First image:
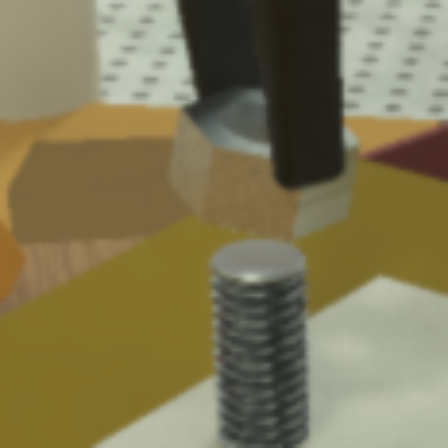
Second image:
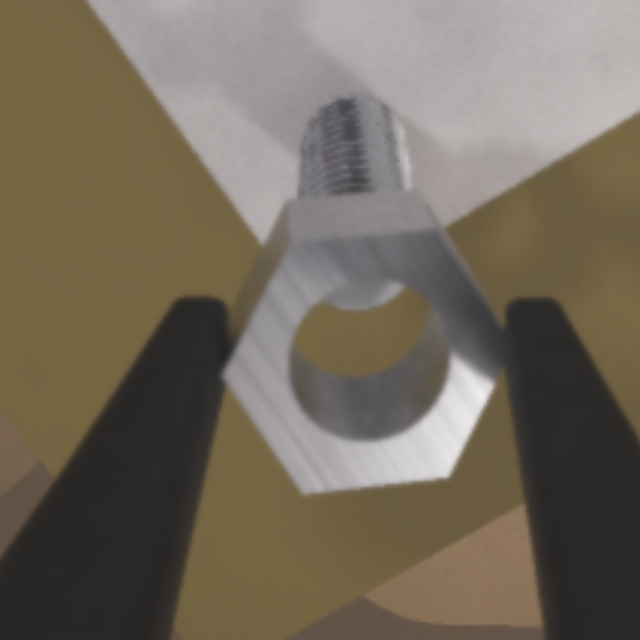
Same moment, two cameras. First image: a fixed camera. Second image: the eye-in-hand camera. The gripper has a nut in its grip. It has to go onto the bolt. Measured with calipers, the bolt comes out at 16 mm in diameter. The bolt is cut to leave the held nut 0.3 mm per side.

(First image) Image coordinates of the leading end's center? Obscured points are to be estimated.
(256, 200)
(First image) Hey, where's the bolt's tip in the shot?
(257, 257)
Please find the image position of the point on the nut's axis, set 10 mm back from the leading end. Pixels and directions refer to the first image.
(266, 144)
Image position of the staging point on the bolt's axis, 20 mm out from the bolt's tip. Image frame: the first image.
(254, 144)
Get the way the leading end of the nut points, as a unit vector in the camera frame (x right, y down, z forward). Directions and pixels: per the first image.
[-0.12, 0.92, 0.36]
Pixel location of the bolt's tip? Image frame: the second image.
(355, 256)
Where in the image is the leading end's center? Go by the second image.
(357, 304)
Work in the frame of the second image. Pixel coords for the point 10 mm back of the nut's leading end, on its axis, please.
(366, 344)
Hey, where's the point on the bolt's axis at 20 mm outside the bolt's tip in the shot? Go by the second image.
(358, 358)
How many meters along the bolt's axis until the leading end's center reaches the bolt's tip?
0.010 m
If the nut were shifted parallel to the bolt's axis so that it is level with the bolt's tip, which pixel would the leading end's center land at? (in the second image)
(356, 256)
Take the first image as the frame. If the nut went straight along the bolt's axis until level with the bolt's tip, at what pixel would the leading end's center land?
(258, 257)
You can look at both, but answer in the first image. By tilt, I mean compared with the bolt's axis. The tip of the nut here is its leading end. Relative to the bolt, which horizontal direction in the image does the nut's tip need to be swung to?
Right
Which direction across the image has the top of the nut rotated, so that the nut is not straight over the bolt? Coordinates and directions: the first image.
Right
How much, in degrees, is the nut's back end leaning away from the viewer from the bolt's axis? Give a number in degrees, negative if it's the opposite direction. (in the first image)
-1
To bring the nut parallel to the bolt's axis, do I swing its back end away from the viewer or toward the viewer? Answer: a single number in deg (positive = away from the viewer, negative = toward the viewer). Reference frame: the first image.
1
